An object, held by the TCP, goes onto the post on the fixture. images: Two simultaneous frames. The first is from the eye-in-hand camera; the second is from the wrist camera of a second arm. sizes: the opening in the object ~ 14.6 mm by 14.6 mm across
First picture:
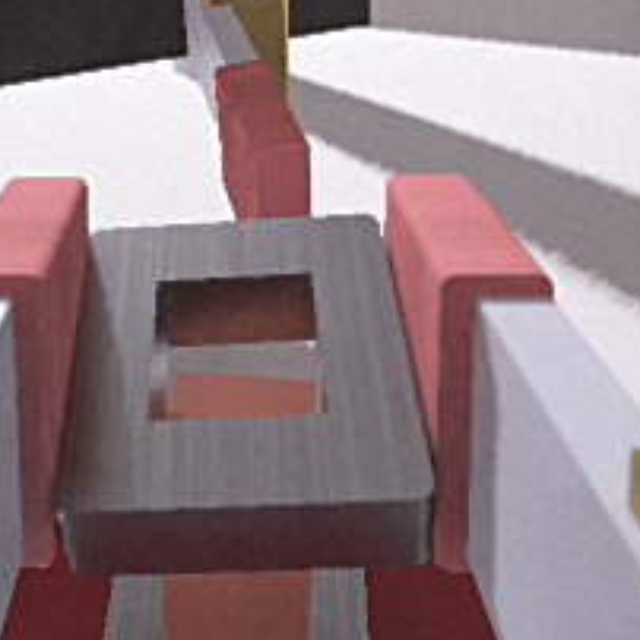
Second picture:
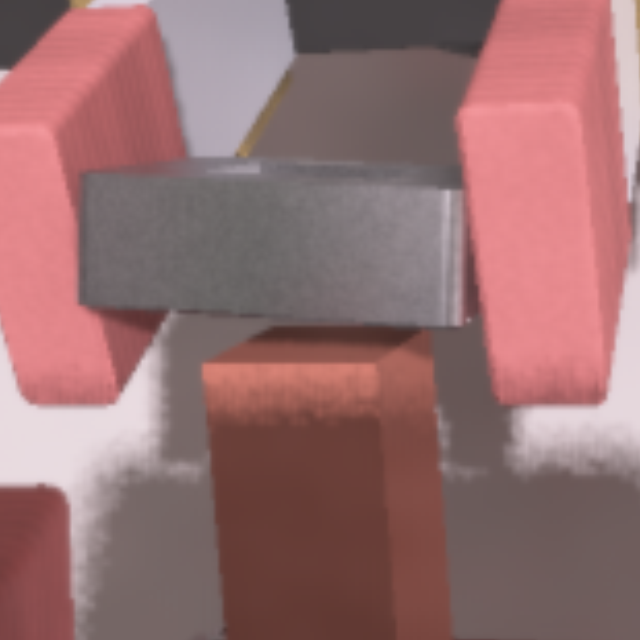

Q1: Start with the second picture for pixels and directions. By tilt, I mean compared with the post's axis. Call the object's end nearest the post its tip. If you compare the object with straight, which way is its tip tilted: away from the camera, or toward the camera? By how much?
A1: Toward the camera, 2 degrees
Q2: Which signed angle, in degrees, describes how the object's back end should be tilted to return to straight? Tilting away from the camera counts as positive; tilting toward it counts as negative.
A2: -2°
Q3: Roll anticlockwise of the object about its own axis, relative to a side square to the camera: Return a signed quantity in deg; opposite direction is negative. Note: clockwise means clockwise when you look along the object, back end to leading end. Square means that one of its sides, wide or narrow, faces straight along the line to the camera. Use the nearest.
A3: -16
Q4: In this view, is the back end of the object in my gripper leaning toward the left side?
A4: No
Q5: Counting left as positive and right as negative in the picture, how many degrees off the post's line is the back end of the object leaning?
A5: -6°
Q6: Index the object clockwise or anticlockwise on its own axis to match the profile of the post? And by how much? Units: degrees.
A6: clockwise, 4°
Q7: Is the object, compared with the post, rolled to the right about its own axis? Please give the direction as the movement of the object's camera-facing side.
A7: yes
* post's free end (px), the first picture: (241, 437)
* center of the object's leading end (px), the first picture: (243, 409)
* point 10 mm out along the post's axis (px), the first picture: (243, 366)
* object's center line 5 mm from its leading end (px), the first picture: (239, 376)
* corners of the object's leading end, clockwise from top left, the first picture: (104, 293), (376, 279), (432, 567), (68, 579)
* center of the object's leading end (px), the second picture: (315, 293)
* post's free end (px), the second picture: (319, 343)
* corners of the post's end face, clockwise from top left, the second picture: (201, 363), (270, 326), (430, 325), (376, 362)
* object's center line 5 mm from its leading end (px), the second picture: (317, 231)
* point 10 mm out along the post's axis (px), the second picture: (310, 219)
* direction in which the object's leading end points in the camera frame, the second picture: [-0.03, 1.00, 0.06]
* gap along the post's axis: 4.0 mm
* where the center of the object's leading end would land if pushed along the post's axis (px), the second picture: (319, 343)
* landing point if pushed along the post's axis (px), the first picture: (242, 437)
